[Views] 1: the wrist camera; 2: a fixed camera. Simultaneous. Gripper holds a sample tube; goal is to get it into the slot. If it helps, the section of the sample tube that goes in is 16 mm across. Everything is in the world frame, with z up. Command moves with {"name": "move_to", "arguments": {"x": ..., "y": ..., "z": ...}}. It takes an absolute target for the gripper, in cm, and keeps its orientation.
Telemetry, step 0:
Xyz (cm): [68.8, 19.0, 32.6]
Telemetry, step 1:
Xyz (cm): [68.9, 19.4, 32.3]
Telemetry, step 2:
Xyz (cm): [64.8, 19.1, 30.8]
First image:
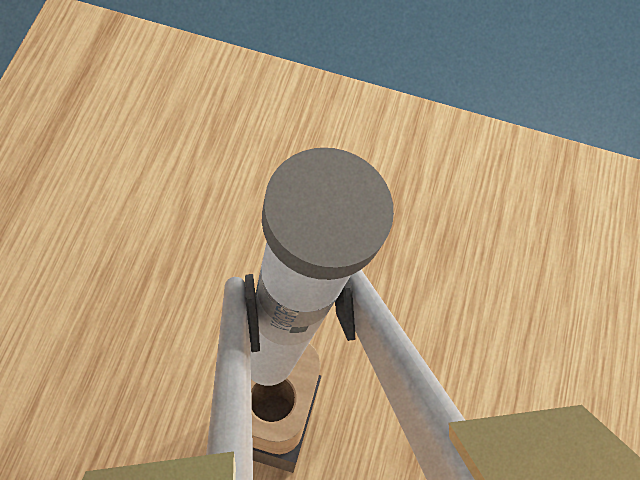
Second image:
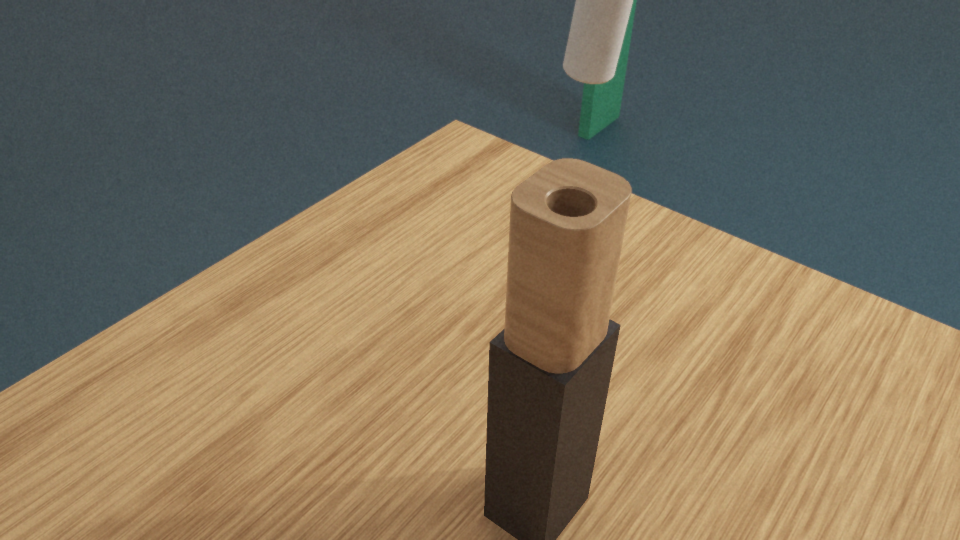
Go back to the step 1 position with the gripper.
{"name": "move_to", "arguments": {"x": 68.9, "y": 19.4, "z": 32.3}}
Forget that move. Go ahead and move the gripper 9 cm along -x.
{"name": "move_to", "arguments": {"x": 55.8, "y": 19.1, "z": 30.8}}
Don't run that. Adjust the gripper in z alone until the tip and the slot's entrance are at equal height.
{"name": "move_to", "arguments": {"x": 64.8, "y": 19.1, "z": 26.3}}
